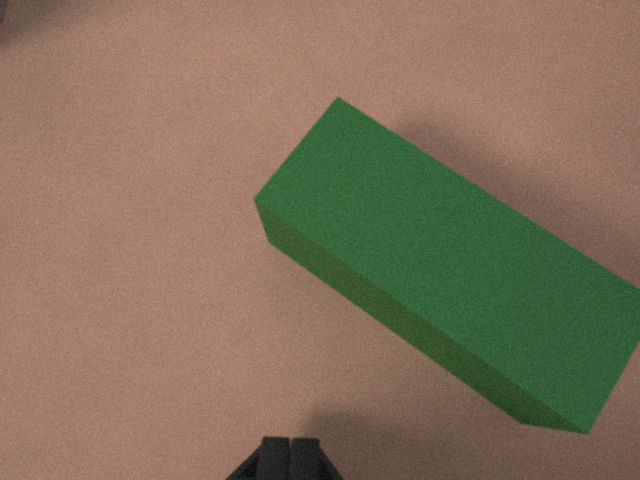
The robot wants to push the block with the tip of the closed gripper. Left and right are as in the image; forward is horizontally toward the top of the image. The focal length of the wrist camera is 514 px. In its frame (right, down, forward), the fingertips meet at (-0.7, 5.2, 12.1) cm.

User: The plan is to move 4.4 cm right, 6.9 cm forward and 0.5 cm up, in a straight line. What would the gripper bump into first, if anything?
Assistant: The block

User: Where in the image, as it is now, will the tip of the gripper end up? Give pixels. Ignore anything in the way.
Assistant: (461, 180)

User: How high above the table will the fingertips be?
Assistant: 1.3 cm
